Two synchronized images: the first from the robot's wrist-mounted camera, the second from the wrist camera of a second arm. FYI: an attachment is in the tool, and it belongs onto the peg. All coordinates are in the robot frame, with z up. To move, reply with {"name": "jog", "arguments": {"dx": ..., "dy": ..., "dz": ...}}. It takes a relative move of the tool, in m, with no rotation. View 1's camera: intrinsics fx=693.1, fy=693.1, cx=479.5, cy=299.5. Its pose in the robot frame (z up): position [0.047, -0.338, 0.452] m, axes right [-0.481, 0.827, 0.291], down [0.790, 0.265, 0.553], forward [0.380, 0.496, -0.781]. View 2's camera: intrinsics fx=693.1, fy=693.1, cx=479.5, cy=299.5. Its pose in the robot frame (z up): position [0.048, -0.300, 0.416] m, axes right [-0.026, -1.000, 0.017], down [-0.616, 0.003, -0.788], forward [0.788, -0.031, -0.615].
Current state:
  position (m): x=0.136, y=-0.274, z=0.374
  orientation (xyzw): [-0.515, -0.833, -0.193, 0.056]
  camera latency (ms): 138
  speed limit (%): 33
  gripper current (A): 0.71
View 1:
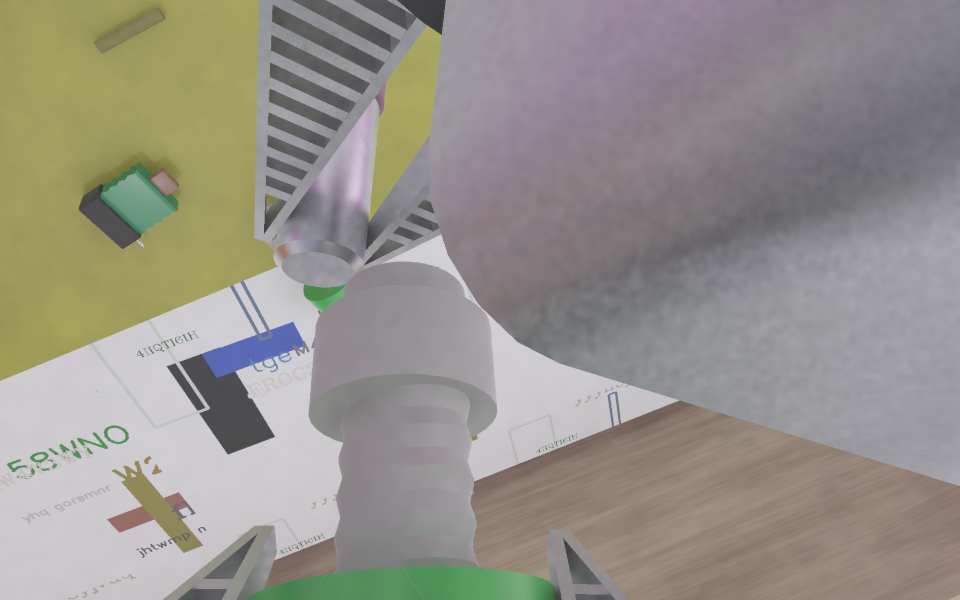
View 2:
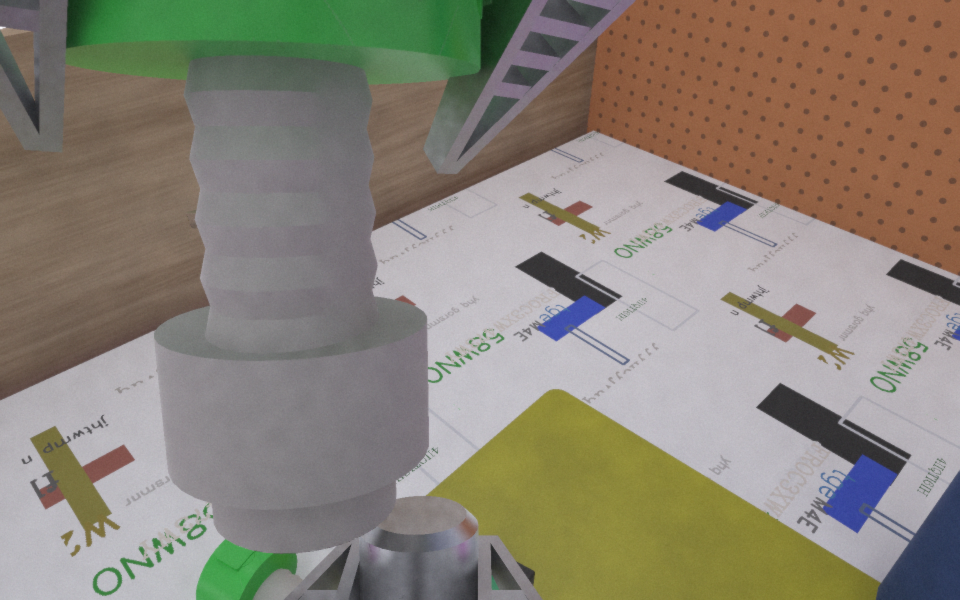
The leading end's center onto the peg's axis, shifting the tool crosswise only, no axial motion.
{"name": "jog", "arguments": {"dx": 0.010, "dy": -0.016, "dz": -0.006}}
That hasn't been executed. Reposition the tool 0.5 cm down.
{"name": "jog", "arguments": {"dx": 0.000, "dy": 0.000, "dz": -0.005}}
